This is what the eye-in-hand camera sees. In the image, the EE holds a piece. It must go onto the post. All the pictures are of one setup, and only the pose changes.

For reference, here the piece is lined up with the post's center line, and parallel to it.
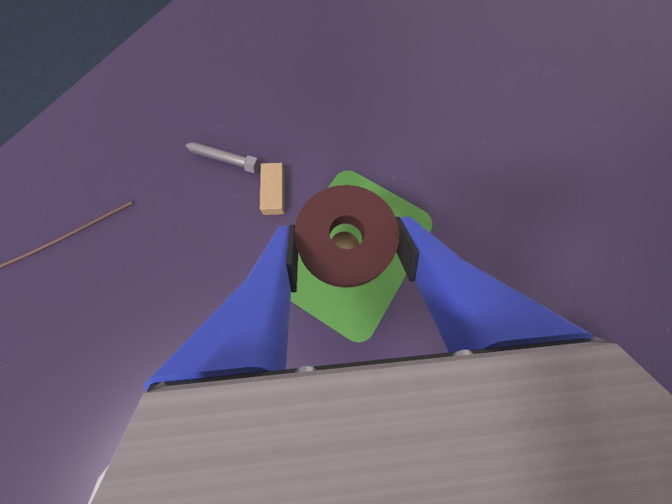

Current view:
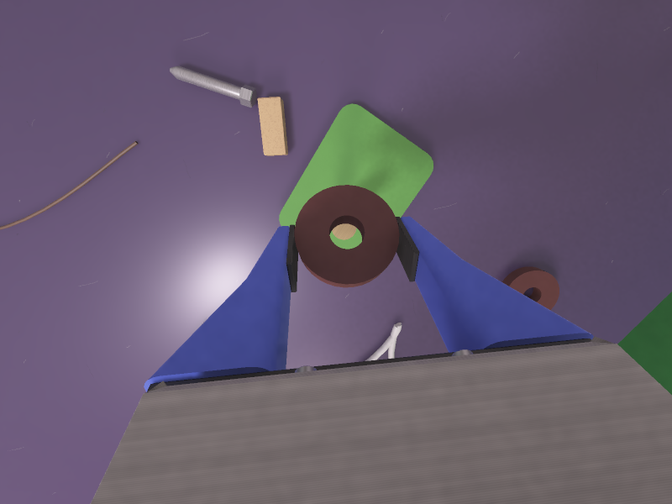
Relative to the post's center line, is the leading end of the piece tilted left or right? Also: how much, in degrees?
2 degrees left

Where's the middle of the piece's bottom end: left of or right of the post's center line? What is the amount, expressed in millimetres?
0.0 mm

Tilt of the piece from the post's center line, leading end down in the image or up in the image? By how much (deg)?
32 degrees down

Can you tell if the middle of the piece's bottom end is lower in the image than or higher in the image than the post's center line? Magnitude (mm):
1.6 mm higher

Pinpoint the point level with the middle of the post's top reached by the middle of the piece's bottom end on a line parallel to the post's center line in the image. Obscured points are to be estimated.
[343, 224]

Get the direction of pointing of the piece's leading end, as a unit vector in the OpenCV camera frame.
[-0.03, 0.29, 0.96]

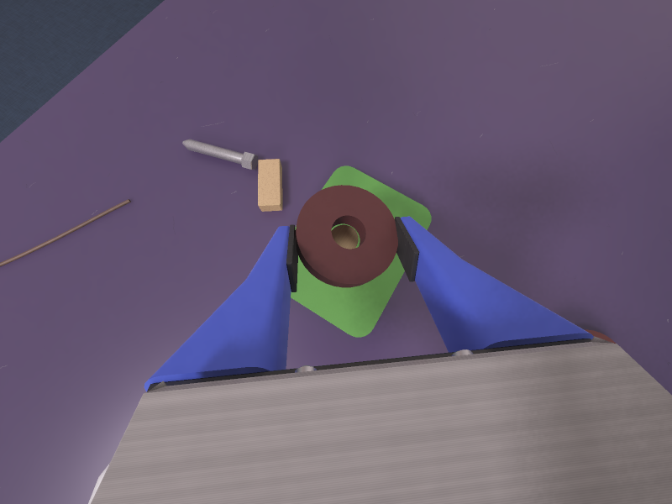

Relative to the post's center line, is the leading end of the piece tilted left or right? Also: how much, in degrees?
9 degrees left

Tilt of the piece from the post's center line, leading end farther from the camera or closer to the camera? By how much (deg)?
2 degrees closer

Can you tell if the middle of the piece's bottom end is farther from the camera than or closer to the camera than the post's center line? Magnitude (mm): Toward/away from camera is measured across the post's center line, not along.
3.0 mm closer

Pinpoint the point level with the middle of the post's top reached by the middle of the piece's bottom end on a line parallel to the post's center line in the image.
[343, 244]

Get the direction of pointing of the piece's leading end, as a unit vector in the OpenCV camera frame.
[-0.19, 0.29, 0.94]

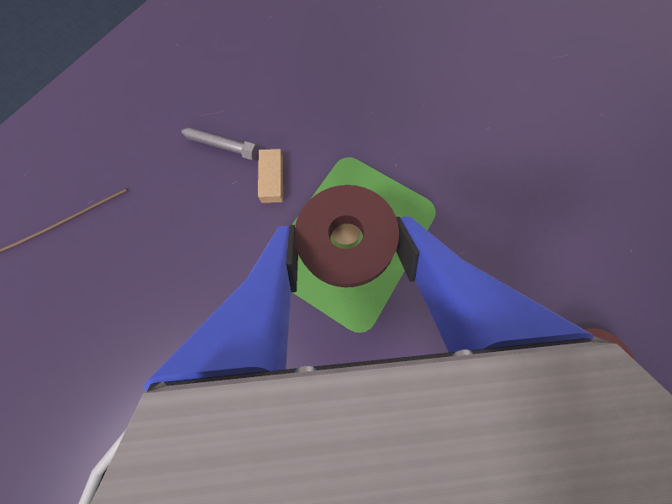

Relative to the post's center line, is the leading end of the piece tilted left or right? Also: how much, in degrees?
6 degrees right

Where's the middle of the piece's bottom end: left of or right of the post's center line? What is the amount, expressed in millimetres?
1.4 mm right

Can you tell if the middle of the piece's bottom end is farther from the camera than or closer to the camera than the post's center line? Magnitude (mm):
5.3 mm closer

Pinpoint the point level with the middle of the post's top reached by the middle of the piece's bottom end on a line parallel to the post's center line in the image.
[346, 240]

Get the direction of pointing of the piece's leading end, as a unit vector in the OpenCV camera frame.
[0.07, 0.29, 0.95]

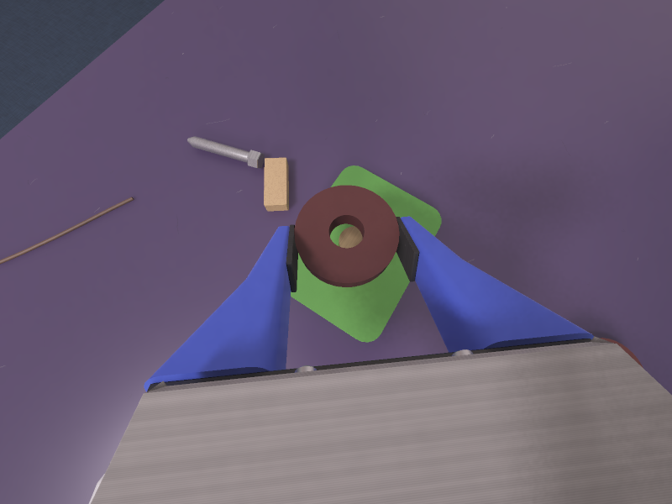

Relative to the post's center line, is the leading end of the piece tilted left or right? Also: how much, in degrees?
2 degrees right

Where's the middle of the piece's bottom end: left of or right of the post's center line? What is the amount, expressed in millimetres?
4.0 mm left

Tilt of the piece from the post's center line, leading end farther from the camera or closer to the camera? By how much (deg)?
1 degree closer

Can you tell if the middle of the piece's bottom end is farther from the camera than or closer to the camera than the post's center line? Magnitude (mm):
1.3 mm closer

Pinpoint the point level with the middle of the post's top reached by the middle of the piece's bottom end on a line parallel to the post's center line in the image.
[345, 241]

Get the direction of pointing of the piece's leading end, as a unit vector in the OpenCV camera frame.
[0.01, 0.32, 0.95]

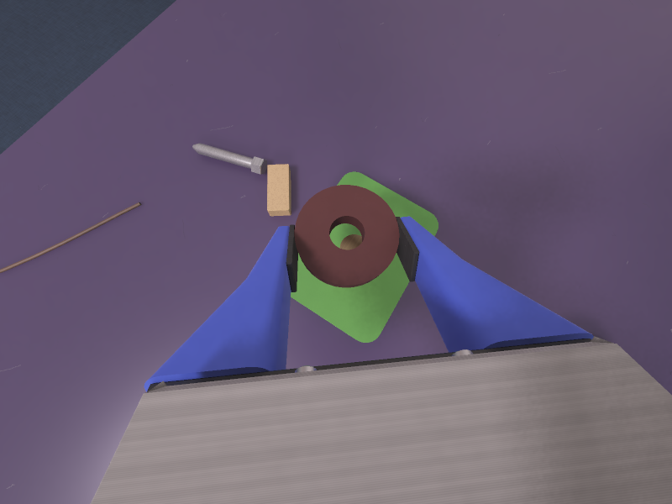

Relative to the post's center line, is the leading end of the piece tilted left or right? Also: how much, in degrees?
0 degrees

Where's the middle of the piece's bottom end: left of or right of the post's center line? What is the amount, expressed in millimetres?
5.3 mm left

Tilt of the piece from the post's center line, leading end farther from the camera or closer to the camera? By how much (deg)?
1 degree farther

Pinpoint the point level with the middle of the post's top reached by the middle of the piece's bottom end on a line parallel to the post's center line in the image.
[344, 245]

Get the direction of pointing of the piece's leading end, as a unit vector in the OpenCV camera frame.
[-0.03, 0.26, 0.97]
